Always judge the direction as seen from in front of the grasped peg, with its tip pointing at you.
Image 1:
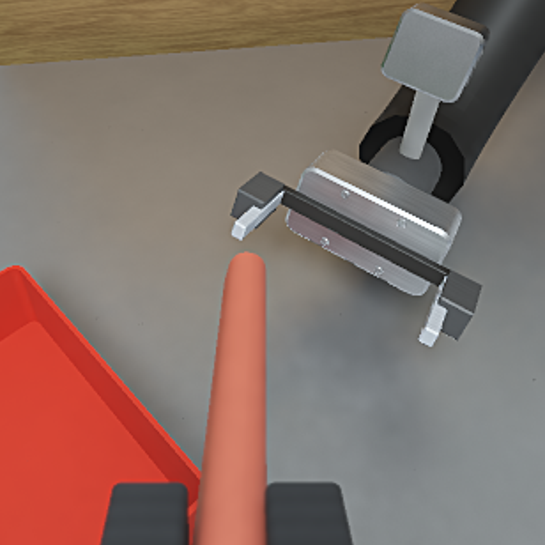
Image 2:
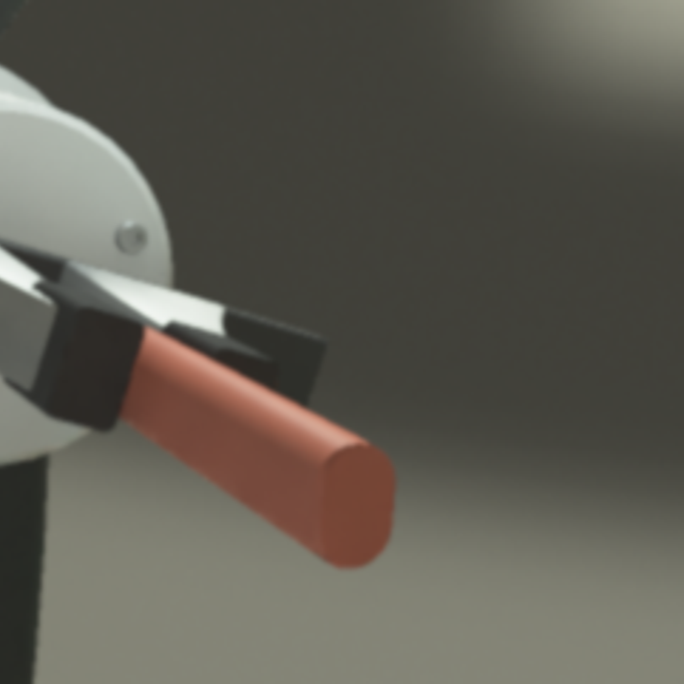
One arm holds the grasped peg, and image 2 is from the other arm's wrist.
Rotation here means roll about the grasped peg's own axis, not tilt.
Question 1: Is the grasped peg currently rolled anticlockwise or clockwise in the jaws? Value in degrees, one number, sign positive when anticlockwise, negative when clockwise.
+15
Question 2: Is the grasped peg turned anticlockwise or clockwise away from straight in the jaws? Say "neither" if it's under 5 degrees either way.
anticlockwise
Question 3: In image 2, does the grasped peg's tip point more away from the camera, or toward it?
toward
